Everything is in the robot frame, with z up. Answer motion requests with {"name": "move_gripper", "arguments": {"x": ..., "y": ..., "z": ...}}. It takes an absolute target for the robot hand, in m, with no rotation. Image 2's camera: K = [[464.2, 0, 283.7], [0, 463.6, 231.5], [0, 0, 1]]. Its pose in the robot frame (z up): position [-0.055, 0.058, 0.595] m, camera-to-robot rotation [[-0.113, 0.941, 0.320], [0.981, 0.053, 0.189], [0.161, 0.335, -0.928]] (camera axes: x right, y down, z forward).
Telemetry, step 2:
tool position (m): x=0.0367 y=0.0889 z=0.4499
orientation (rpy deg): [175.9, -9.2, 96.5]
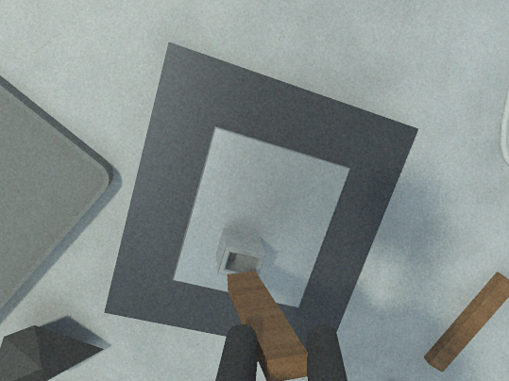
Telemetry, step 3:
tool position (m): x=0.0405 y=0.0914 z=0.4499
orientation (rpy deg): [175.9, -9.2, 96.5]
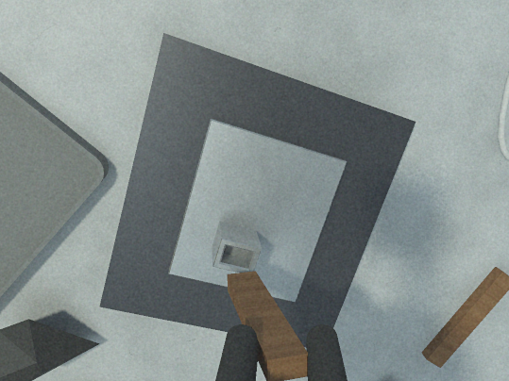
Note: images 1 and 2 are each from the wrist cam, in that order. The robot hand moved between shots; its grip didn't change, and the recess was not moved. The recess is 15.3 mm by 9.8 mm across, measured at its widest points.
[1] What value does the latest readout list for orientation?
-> [175.9, -9.2, 96.5]
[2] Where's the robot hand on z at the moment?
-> 0.4499 m
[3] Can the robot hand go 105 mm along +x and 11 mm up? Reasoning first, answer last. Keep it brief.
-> Now at x=0.0405 y=0.0914 z=0.4499
Move by x=0.1050 y=0.0000 z=0.0110
x: 0.0405 + 0.1050 = 0.1455
y: 0.0914 + 0.0000 = 0.0914
z: 0.4499 + 0.0110 = 0.4609
Answer: {"name": "move_gripper", "arguments": {"x": 0.1455, "y": 0.0914, "z": 0.4609}}
